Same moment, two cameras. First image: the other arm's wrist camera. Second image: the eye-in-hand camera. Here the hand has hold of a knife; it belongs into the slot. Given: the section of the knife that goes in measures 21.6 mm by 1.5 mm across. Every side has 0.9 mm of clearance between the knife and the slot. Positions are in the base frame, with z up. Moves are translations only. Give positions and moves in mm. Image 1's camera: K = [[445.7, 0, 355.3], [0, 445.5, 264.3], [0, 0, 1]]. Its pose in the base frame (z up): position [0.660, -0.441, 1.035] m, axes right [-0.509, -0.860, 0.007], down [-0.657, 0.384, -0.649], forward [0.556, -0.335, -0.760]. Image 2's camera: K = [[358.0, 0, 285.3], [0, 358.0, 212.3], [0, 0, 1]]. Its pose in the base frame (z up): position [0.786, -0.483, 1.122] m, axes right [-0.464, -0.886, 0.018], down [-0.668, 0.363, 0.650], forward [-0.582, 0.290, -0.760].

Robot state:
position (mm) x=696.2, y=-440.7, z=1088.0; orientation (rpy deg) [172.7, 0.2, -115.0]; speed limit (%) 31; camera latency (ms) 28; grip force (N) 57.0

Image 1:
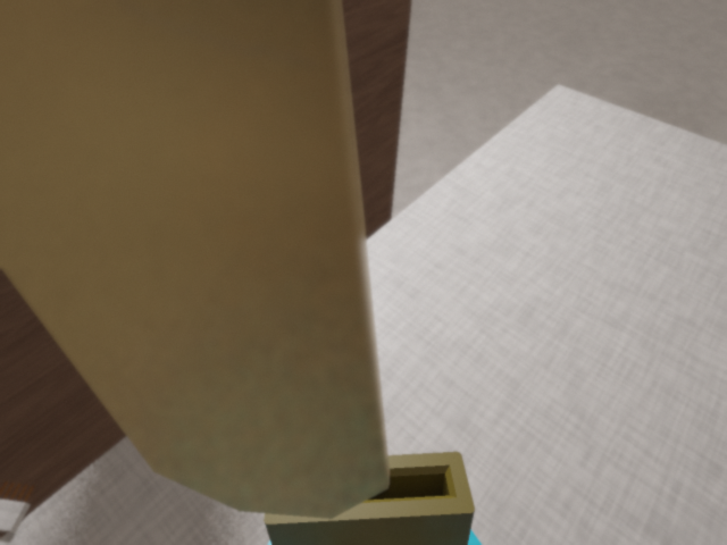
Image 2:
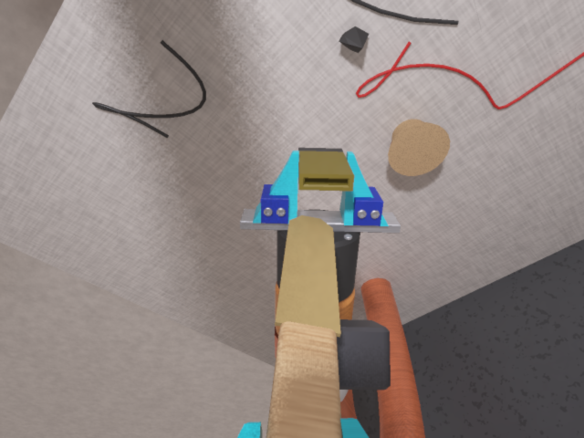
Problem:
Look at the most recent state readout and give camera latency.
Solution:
28 ms
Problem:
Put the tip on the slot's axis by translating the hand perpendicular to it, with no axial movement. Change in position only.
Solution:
x=6.6, y=-13.2, z=-3.0
